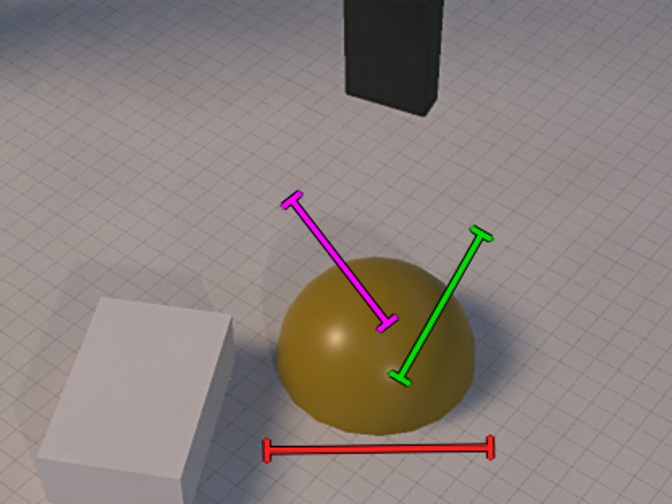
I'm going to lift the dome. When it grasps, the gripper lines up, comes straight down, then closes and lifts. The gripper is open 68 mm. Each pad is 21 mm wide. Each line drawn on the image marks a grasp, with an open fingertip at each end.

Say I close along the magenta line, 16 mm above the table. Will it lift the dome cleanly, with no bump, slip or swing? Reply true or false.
false
